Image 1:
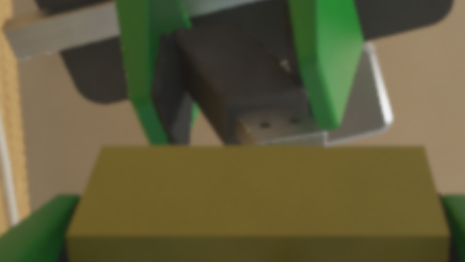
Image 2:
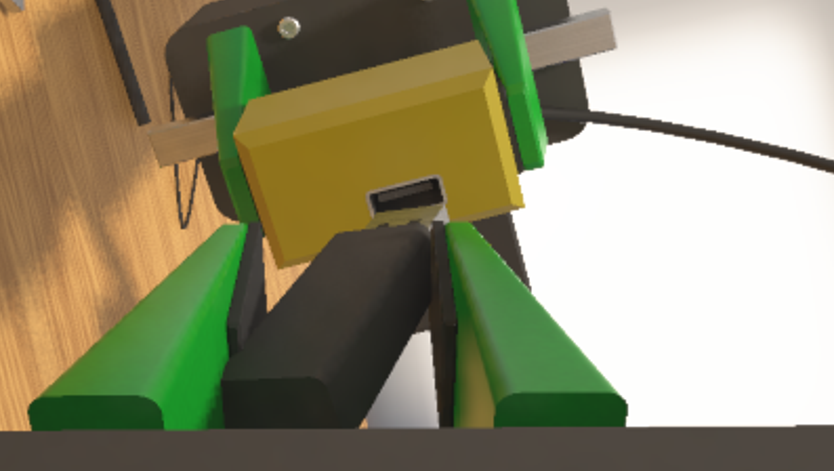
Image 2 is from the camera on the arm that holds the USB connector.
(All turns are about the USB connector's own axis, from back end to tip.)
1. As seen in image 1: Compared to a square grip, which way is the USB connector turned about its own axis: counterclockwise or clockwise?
clockwise
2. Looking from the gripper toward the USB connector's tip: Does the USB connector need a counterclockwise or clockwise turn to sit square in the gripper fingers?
clockwise
